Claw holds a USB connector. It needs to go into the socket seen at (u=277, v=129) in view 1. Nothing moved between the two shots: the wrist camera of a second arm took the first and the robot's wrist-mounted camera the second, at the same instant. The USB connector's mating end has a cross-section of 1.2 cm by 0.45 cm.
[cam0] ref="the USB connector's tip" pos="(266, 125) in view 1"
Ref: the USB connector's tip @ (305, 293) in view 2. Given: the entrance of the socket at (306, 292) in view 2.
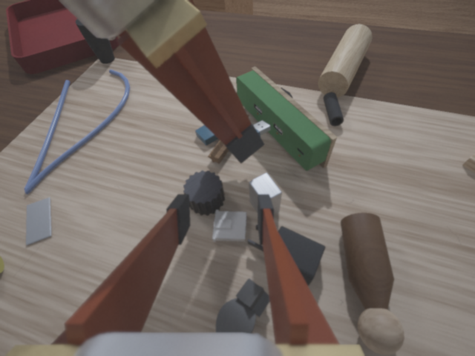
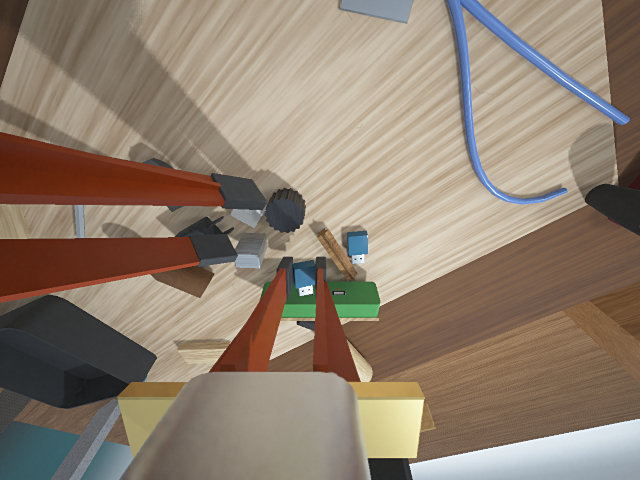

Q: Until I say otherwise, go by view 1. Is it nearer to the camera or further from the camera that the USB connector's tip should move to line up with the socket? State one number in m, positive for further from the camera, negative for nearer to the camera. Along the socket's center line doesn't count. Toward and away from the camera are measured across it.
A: 0.0093

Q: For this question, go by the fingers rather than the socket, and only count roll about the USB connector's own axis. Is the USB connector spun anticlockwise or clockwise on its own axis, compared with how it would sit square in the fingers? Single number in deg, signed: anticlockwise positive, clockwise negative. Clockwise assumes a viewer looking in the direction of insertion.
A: 16

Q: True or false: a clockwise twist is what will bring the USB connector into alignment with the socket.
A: True

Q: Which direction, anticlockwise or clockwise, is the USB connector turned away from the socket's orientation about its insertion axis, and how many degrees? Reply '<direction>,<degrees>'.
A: anticlockwise,16

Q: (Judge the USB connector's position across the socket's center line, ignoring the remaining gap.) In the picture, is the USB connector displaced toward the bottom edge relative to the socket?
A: No

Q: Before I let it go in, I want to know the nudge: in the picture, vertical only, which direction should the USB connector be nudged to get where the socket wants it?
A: Down

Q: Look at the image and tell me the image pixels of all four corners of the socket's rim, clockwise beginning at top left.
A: (273, 122), (282, 131), (281, 135), (273, 126)

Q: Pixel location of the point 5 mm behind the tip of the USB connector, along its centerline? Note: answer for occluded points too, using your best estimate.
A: (261, 127)

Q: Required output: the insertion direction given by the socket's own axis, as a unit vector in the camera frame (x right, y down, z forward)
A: [0.84, -0.46, 0.28]

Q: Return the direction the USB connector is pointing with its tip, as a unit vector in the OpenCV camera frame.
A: [0.84, -0.47, 0.27]

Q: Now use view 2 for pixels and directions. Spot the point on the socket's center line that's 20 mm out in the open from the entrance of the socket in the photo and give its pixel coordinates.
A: (305, 278)

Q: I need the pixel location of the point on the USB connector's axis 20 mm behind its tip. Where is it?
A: (304, 276)

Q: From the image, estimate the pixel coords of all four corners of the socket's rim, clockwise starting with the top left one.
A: (300, 290), (313, 290), (313, 294), (300, 294)

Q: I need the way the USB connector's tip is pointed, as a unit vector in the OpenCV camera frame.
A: [0.00, 0.83, 0.56]

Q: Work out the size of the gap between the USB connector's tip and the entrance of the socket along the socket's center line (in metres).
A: 0.0126

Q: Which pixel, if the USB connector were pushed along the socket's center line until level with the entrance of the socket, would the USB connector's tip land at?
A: (306, 302)

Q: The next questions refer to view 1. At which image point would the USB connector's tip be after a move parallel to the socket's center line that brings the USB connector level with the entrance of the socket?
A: (278, 119)

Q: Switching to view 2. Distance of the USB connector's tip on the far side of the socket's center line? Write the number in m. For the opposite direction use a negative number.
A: -0.0118

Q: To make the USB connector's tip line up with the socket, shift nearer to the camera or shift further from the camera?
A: further
